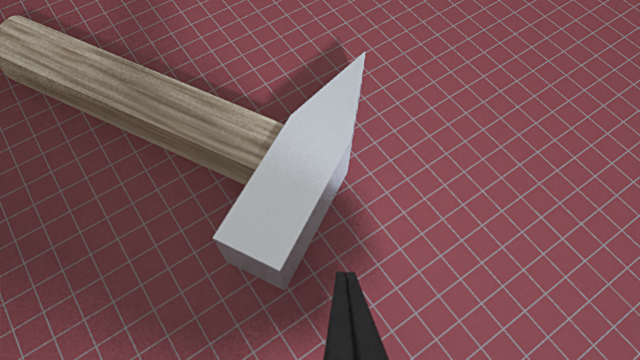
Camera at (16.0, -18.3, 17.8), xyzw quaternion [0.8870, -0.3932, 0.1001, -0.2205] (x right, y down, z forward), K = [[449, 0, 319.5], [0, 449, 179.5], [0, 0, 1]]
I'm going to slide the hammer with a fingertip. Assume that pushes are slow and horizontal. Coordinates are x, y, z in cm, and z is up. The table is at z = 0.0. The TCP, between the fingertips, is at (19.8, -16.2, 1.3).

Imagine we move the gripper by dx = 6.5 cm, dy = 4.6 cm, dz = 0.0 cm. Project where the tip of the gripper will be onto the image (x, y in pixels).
(362, 111)

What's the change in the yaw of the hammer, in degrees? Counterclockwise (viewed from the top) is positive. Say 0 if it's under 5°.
0
